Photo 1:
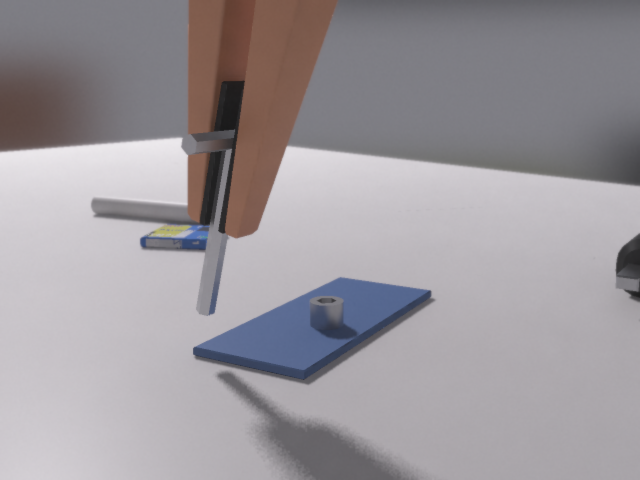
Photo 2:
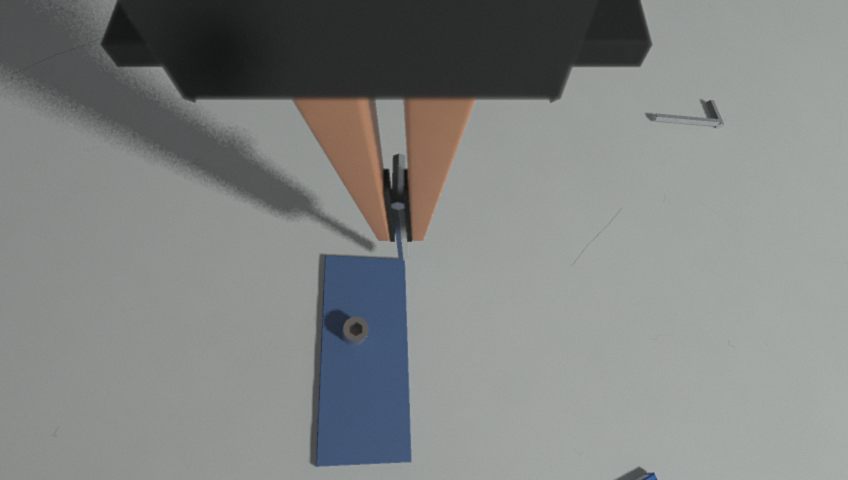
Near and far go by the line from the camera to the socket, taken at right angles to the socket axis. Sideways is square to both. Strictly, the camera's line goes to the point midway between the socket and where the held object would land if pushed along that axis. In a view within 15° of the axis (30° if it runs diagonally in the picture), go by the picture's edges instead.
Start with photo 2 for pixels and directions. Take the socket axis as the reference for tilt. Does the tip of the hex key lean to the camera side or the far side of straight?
It leans to the far side, by 6°.
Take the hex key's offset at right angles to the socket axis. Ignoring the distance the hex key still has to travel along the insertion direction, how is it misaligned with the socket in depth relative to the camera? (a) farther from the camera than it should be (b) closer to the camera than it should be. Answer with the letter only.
a
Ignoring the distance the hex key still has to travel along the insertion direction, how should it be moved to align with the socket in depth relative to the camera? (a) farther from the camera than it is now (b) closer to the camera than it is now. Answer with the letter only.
b
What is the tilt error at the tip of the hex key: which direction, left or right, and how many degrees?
Right, 12°
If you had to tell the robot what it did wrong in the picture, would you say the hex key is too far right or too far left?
I'd say it's too far right.
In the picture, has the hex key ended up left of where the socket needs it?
No
